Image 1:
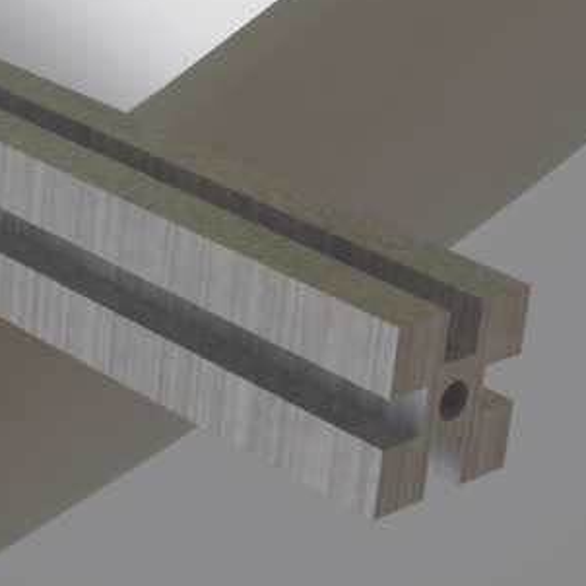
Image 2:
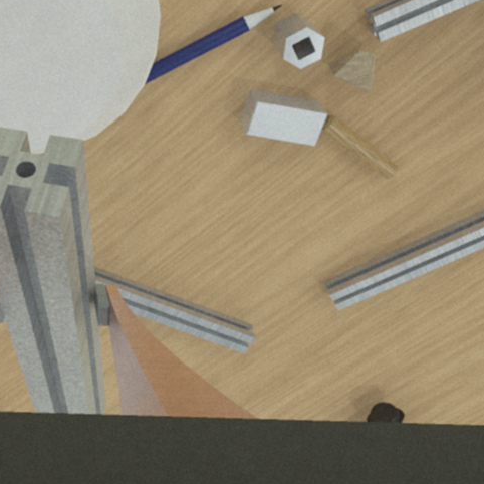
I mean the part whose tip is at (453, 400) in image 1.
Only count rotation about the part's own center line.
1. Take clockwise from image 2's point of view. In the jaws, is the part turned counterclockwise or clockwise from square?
clockwise
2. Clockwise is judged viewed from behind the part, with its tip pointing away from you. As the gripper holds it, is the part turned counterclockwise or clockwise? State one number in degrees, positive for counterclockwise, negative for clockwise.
-13
